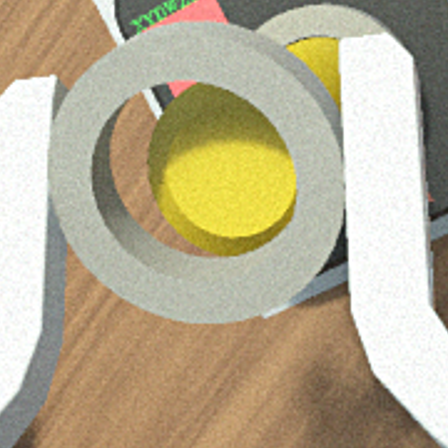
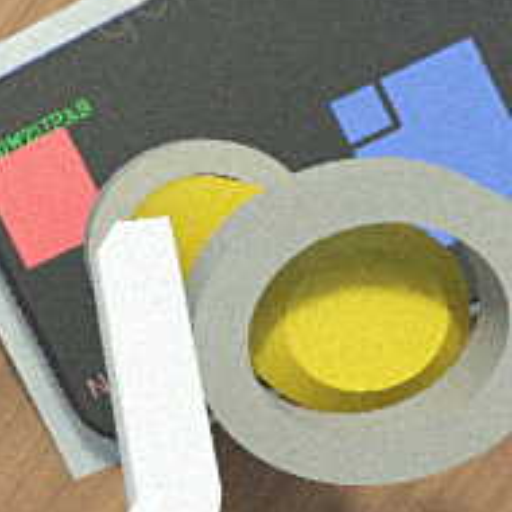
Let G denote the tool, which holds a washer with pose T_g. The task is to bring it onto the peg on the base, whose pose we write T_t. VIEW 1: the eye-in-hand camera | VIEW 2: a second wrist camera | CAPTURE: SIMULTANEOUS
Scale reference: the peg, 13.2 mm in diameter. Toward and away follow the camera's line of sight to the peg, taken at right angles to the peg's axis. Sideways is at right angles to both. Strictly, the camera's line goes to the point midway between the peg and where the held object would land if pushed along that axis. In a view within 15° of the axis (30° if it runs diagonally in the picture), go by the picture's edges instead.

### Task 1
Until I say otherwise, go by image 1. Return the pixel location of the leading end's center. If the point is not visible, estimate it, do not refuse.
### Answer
(206, 164)
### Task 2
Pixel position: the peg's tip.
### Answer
(231, 171)
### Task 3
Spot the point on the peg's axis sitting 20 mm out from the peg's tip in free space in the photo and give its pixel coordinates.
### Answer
(149, 235)
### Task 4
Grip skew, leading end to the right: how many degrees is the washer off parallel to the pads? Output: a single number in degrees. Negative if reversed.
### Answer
1.3
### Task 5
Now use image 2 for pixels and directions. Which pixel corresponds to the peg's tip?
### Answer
(365, 320)
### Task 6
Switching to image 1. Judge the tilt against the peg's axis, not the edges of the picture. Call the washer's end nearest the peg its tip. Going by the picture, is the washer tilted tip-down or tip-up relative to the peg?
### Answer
tip-up
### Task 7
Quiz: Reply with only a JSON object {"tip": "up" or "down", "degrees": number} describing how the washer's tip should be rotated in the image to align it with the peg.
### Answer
{"tip": "down", "degrees": 8.9}
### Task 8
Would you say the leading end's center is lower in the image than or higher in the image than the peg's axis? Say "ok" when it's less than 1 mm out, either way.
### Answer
ok
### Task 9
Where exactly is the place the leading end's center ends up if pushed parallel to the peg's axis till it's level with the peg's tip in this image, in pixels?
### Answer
(212, 160)
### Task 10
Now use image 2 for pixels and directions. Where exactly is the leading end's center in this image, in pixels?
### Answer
(352, 312)
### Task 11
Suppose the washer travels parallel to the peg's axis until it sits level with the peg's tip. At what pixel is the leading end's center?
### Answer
(343, 308)
